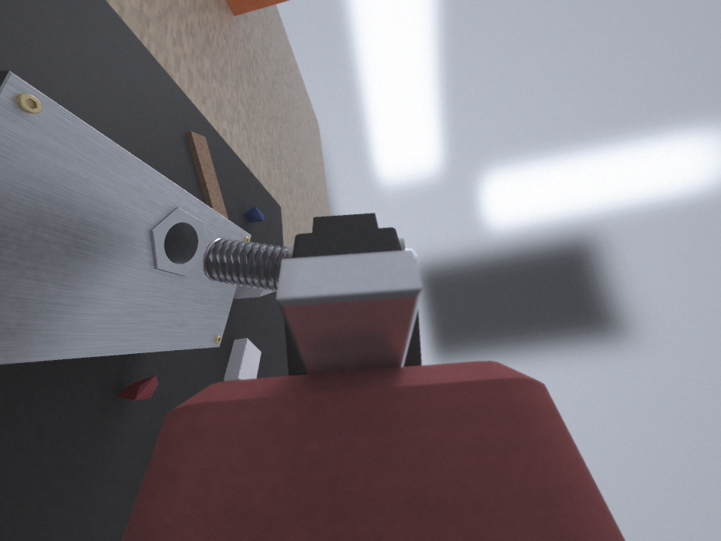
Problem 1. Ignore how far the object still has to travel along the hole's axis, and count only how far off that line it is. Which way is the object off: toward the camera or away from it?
Toward the camera, 11 mm.
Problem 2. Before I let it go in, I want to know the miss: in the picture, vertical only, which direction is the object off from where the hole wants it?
Down
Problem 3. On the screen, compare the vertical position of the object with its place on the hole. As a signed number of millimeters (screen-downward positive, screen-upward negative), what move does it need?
-5 mm
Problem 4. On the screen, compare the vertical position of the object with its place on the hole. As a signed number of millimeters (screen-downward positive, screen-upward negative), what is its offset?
+5 mm
